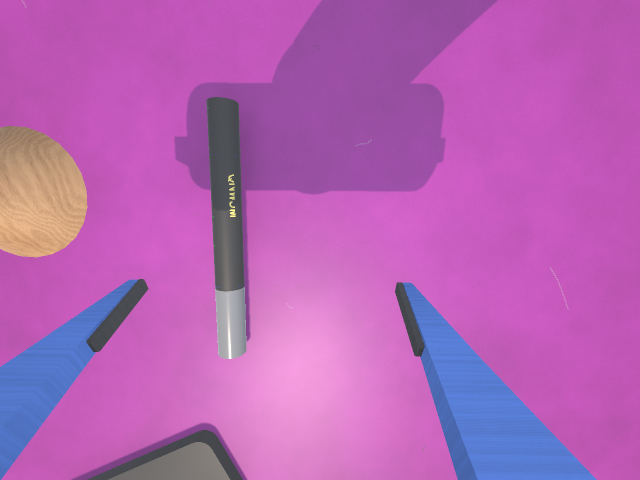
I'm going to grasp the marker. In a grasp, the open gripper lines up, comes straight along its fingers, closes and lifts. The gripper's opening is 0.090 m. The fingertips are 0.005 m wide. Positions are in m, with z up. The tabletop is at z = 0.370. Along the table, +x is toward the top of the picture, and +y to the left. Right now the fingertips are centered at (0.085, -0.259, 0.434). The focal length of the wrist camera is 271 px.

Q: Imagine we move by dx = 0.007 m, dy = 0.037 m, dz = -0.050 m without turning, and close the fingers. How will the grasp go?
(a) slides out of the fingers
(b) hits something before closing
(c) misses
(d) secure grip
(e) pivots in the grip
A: a

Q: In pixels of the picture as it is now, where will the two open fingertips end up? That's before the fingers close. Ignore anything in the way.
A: (137, 243) and (302, 244)

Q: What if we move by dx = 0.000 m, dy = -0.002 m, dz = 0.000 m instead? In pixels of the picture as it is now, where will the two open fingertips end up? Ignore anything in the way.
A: (151, 283) and (399, 286)

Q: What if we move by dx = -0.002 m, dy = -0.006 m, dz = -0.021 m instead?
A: (192, 273) and (397, 275)

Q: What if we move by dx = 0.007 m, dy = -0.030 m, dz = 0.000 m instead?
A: (229, 264) and (482, 267)

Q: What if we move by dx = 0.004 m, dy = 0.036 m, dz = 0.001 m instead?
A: (47, 271) and (296, 274)

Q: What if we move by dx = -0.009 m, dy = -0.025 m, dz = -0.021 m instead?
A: (234, 288) and (438, 290)

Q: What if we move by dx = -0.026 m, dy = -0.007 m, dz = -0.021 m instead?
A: (198, 325) and (397, 328)

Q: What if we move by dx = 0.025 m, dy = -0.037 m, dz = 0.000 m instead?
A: (245, 214) and (505, 216)

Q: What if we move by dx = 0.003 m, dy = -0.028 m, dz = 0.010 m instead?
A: (213, 283) and (492, 286)
